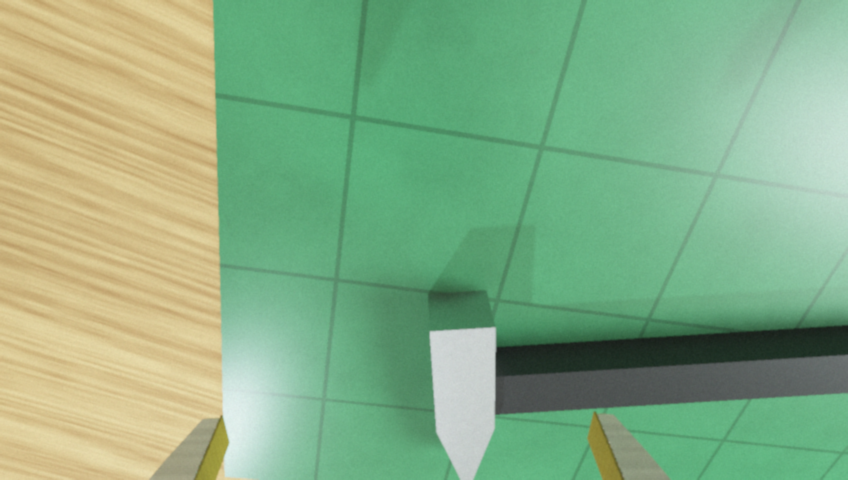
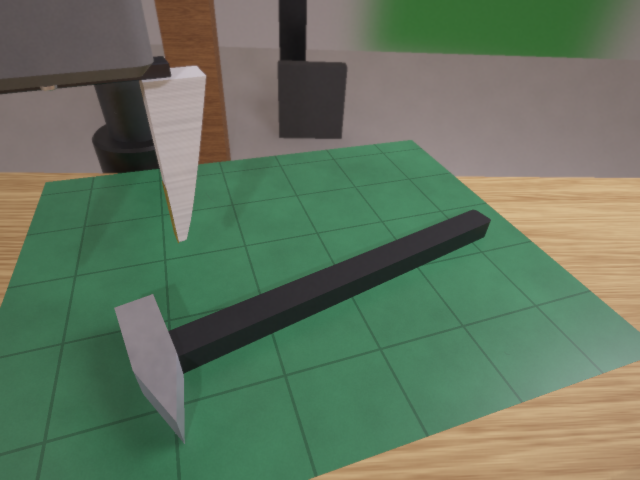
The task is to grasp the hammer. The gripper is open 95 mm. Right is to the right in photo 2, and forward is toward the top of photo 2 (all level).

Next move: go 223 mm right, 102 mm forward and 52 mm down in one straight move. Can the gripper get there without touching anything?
No
